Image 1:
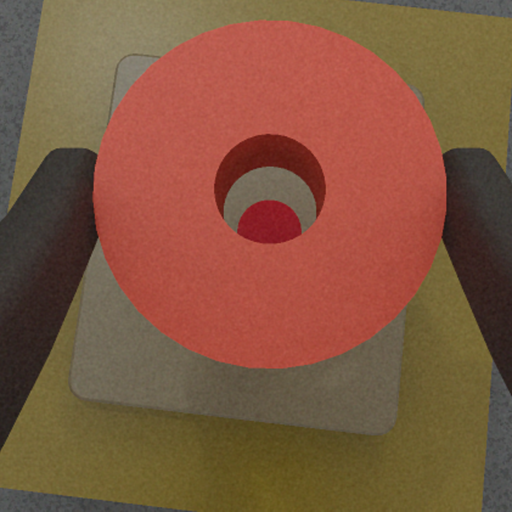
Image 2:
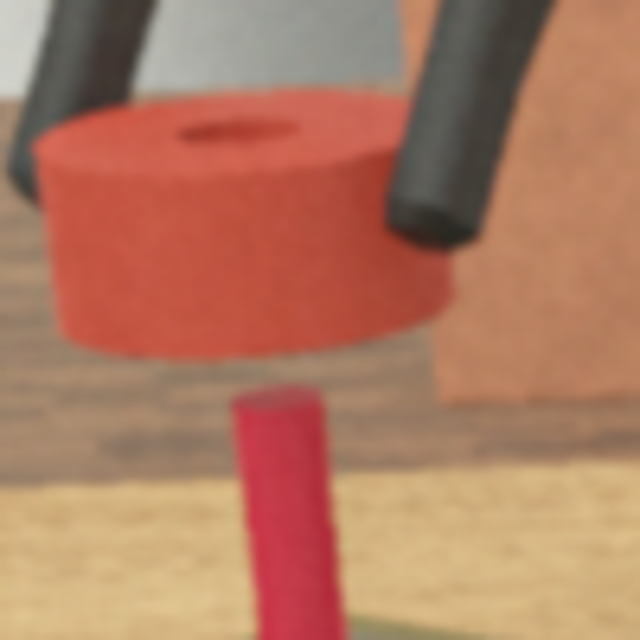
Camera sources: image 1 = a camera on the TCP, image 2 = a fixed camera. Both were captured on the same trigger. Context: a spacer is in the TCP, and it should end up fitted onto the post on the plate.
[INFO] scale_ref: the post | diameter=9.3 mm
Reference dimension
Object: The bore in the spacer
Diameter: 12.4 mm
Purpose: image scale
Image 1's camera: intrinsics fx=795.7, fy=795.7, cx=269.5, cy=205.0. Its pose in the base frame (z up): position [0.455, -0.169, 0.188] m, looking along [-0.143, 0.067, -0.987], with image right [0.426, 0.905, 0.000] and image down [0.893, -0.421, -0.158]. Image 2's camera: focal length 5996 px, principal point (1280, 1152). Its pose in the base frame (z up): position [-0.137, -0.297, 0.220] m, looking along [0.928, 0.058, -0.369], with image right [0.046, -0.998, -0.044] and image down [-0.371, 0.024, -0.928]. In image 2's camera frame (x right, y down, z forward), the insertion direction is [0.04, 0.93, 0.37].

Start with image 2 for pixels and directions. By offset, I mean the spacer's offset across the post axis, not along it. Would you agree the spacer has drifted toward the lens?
Yes
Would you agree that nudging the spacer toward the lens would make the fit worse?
Yes
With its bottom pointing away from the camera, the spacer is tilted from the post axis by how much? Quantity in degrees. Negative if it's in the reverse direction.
0
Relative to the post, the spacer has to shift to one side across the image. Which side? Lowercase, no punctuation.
right
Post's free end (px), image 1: (269, 231)
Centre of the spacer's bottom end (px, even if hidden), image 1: (270, 212)
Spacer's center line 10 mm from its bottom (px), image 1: (269, 200)
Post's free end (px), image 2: (277, 396)
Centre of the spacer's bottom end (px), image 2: (258, 312)
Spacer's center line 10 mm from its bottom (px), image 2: (247, 212)
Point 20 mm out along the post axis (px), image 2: (255, 199)
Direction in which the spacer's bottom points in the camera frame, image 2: [0.04, 0.93, 0.37]
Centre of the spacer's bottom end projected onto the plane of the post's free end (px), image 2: (267, 400)
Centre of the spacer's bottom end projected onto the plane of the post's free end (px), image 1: (270, 221)
